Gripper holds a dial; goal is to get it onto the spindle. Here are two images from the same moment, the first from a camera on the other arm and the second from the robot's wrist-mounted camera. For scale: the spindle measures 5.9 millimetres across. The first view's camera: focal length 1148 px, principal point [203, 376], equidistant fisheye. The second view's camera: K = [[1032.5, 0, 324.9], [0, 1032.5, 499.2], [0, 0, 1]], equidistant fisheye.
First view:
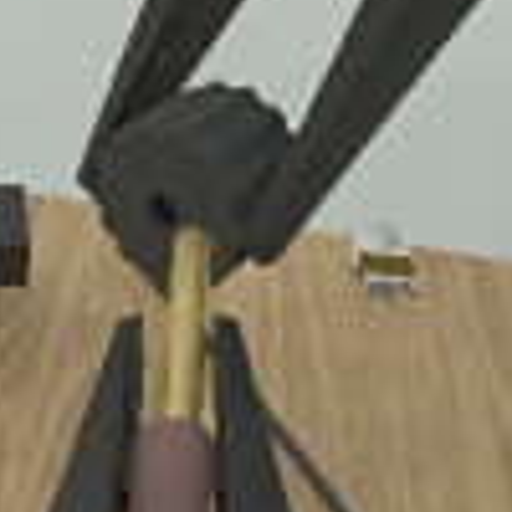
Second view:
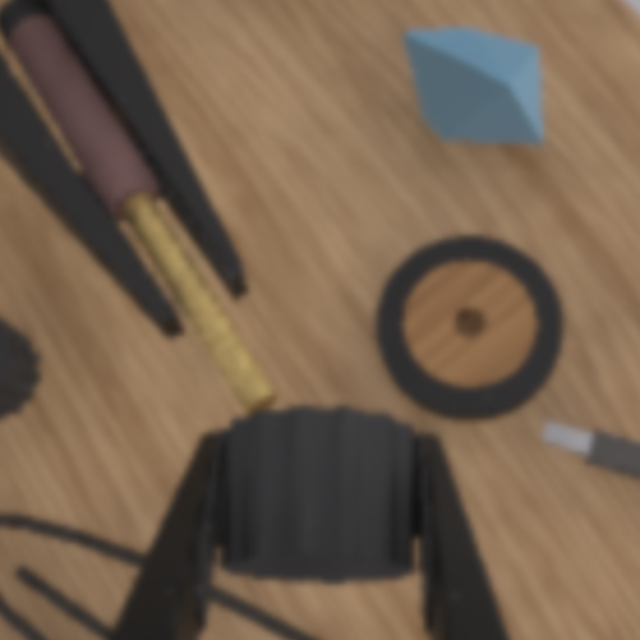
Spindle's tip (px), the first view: [193, 242]
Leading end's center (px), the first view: [162, 211]
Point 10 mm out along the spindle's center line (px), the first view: [196, 209]
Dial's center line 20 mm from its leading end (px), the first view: [228, 165]
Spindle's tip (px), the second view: [262, 405]
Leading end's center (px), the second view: [320, 433]
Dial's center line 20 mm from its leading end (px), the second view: [318, 555]
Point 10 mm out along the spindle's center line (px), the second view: [293, 455]
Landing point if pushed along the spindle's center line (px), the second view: [292, 388]
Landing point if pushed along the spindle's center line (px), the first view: [158, 242]
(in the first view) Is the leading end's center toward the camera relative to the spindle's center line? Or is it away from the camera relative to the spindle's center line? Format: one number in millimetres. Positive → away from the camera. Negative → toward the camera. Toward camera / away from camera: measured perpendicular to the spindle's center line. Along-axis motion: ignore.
0.6
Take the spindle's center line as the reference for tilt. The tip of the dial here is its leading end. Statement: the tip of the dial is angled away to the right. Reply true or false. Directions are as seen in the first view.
false
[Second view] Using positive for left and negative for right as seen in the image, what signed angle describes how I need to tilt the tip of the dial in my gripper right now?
32°
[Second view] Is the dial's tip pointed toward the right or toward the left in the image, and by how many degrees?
Toward the right, 32°
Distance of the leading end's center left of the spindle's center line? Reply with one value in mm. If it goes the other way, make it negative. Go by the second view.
-5.7
